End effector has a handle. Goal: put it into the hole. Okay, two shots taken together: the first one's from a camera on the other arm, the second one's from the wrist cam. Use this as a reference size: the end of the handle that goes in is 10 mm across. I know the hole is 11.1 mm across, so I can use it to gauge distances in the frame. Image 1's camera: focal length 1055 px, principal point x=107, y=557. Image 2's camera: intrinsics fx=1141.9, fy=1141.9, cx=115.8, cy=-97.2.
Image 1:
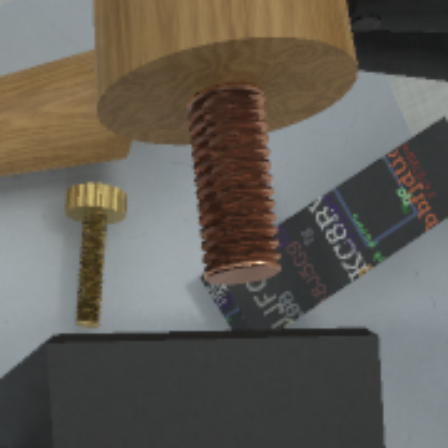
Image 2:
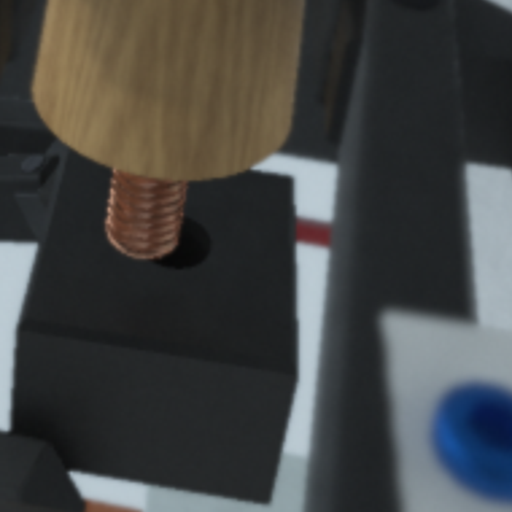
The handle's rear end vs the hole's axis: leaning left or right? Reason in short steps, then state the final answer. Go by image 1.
Leading end at x=242, y=276
30 mm back along its center line: x=218, y=34
If it were straight, that would be at x=227, y=32
The difference has a component of 8.8 px left
At about 8.12 px/mm, that's 8.8 / 8.12 = 1.1 mm
Its rear end leans asin(1.1 / 30) = 2° that way, so its leading end points right
So: Left

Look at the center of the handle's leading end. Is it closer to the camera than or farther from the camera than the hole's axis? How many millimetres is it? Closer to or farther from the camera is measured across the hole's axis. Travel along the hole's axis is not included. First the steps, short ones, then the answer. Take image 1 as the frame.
Image 1: leading end at x=242, y=276, hole at x=164, y=356
Image 2: leading end at x=142, y=234, hole at x=173, y=240
Let g be the gap along the axis, d the offset away from image 1's camera, and s the offset to the right in image 1
s ≈ 10.6 mm
In image 1 it looks 9.1 mm out along the axis: 0.99 g - 0.14 d + 0.01 s = 9.1
In image 2 it looks -4.2 mm across the axis (right is positive): 0.94 d - 0.34 s = -4.2
Solving: g = 9.0 mm, d = -0.6 mm
So: Closer, 0.6 mm
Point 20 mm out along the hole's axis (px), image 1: x=153, y=198
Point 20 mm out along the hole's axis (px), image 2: x=189, y=129
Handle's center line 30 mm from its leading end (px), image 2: x=170, y=43
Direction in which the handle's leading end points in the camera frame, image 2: [-0.10, 0.90, 0.42]
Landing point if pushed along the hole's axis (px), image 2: x=135, y=284
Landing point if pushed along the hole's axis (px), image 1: x=247, y=348

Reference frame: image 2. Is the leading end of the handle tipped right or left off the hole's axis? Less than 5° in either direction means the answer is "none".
none
